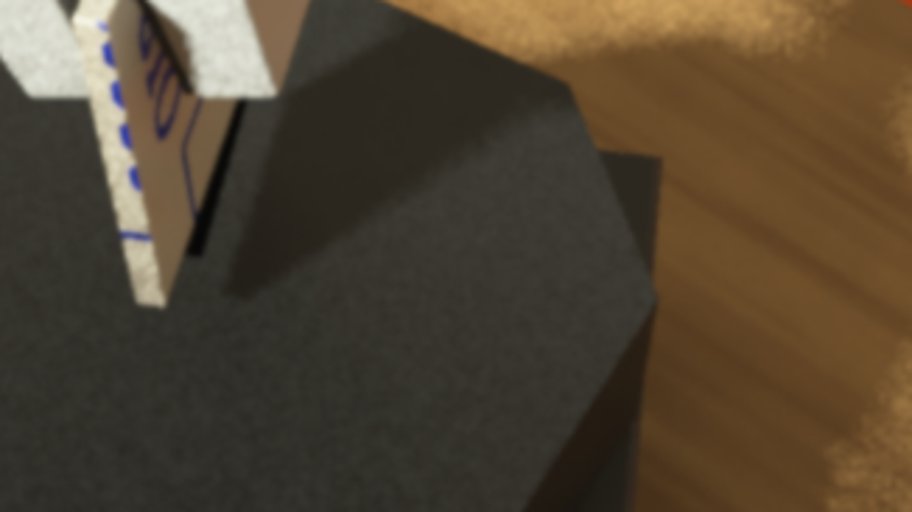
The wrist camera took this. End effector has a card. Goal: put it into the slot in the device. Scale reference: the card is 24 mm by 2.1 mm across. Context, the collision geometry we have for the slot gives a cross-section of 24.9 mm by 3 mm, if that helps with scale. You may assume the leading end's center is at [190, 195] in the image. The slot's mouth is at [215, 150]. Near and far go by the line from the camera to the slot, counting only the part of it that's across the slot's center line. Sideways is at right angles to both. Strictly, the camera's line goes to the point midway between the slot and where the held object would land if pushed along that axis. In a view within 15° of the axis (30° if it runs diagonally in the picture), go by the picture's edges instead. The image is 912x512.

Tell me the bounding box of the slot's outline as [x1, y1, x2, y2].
[166, 52, 260, 258]
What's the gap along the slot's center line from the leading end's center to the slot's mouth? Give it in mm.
6 mm
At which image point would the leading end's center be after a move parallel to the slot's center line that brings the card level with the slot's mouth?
[197, 235]
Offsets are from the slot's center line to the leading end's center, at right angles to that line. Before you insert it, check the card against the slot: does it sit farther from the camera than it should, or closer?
Closer
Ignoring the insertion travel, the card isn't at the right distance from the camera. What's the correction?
Move it farther from the camera.
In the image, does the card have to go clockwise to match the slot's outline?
No.
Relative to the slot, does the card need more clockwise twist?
No.
